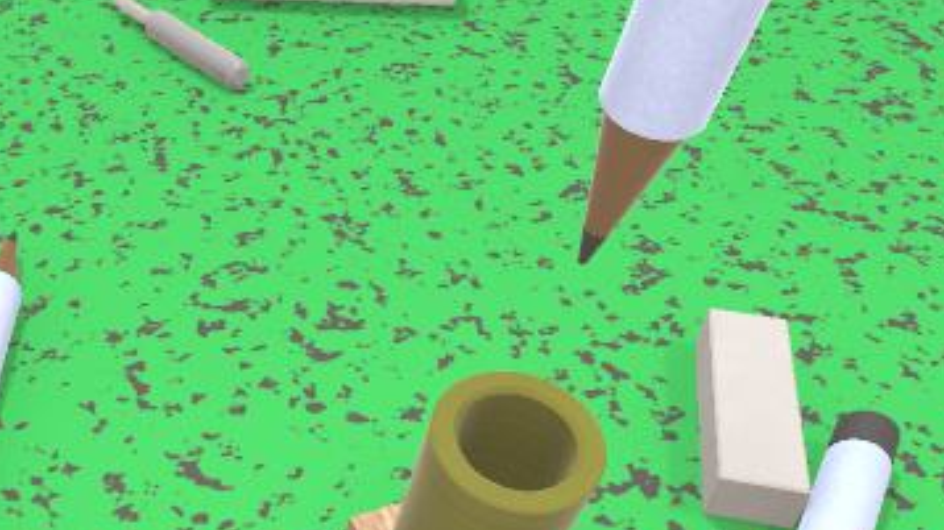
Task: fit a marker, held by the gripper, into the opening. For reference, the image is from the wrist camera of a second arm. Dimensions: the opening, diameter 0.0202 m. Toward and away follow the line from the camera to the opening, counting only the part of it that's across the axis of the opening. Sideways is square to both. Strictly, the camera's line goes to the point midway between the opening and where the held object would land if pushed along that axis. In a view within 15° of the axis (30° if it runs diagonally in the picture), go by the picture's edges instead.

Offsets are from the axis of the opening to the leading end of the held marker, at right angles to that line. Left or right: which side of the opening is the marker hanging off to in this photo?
left
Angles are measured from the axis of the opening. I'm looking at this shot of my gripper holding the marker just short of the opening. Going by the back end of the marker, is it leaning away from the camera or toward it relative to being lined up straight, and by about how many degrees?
Toward the camera, 2°
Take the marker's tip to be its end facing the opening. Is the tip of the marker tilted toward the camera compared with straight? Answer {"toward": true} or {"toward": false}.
{"toward": false}
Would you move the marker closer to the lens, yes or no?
Yes
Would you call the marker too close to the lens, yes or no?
No
